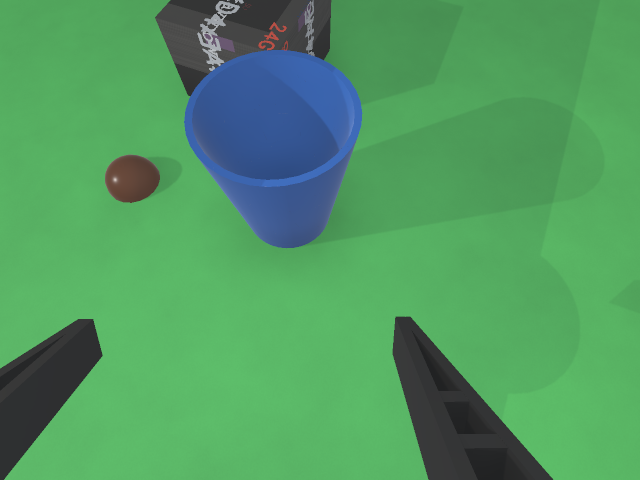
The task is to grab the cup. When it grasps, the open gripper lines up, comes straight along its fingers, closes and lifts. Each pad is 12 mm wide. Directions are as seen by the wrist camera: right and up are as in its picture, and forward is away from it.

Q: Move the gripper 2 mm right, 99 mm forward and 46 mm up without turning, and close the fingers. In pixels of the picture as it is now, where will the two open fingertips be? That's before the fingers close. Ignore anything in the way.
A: (215, 202) and (360, 201)

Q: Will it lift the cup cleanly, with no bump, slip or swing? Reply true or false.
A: false

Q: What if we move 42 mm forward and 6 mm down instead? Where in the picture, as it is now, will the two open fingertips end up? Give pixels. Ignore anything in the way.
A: (166, 324) and (371, 322)

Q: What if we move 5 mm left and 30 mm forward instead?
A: (136, 314) and (362, 312)

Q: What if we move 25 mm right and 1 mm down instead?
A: (191, 341) and (486, 339)

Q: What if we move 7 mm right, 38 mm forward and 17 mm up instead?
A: (179, 262) and (391, 261)
